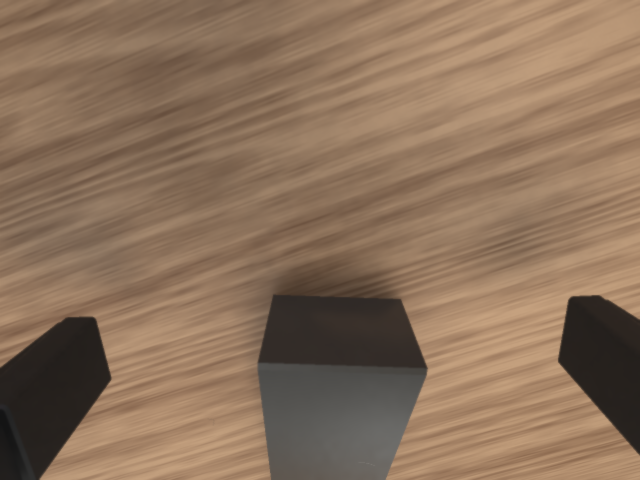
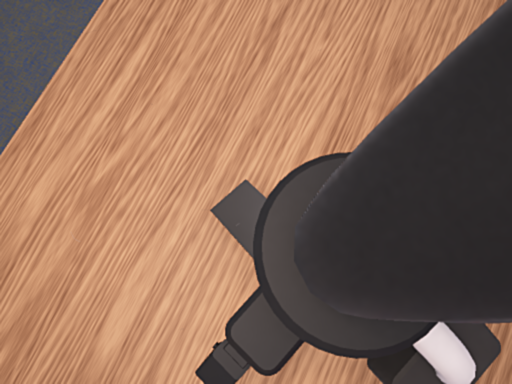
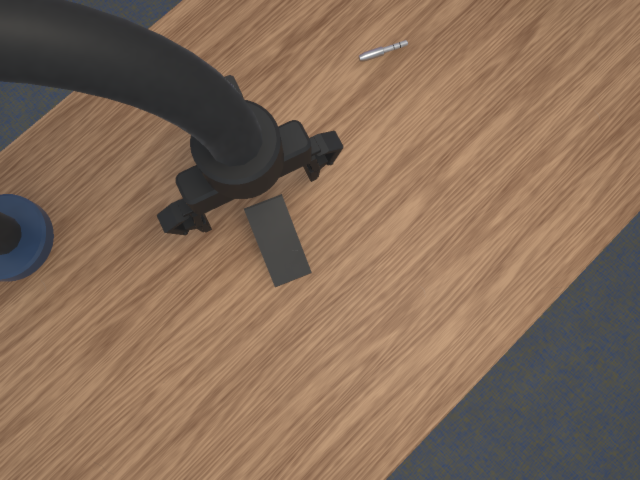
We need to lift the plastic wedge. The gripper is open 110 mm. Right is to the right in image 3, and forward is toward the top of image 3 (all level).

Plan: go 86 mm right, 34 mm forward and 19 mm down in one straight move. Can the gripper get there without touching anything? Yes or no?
No
